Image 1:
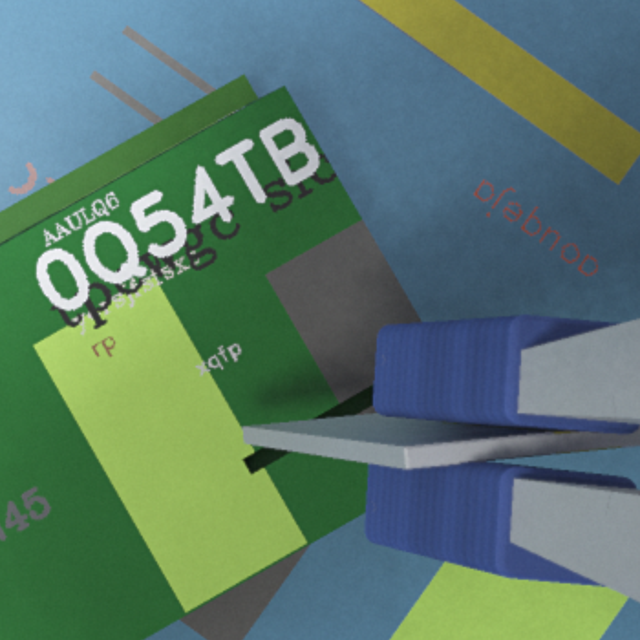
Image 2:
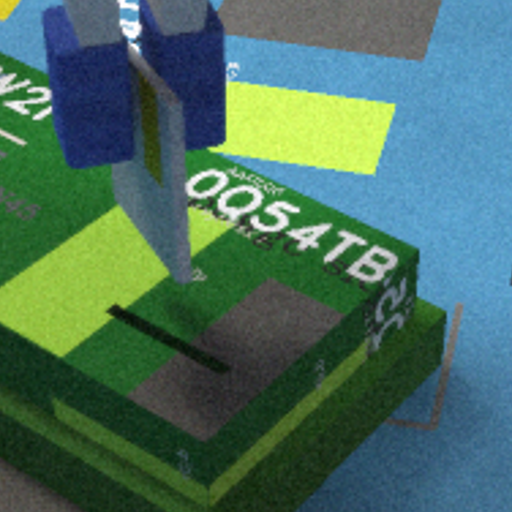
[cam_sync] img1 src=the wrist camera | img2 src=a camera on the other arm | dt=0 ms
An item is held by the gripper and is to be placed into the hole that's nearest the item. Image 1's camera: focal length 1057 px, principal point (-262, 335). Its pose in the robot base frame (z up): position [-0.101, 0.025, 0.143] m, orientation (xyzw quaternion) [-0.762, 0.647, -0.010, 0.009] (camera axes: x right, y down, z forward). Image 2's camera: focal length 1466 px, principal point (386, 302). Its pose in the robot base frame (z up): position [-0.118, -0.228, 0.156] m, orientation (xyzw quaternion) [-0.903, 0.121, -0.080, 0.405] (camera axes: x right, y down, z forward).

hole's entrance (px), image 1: (322, 423)
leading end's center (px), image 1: (338, 425)
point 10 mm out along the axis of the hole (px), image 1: (365, 428)
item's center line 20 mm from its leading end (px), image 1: (446, 436)
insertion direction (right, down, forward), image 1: [0.00, 0.03, 1.00]
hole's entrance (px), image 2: (167, 338)
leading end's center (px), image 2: (152, 239)
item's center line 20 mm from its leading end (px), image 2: (143, 132)
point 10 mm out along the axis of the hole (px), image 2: (163, 291)
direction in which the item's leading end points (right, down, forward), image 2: [-0.05, 0.75, 0.66]
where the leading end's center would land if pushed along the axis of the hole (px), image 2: (157, 312)
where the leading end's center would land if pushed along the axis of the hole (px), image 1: (275, 418)

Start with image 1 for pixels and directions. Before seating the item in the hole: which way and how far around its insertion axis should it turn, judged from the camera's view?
counterclockwise 24°

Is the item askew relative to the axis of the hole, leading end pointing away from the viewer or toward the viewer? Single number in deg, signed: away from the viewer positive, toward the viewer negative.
0

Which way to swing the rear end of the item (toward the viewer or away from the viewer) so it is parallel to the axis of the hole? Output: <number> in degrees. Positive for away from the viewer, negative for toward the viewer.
0

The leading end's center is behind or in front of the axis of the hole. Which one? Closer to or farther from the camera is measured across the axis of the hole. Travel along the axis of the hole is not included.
in front

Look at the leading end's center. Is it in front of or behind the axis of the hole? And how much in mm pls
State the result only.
in front, 6.5 mm

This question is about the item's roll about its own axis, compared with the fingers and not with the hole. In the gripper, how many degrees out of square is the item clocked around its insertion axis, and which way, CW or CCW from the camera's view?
11° CCW

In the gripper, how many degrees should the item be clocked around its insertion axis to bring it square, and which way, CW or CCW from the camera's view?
11° CW

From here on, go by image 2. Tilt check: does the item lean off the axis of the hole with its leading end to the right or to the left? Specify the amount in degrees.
0°
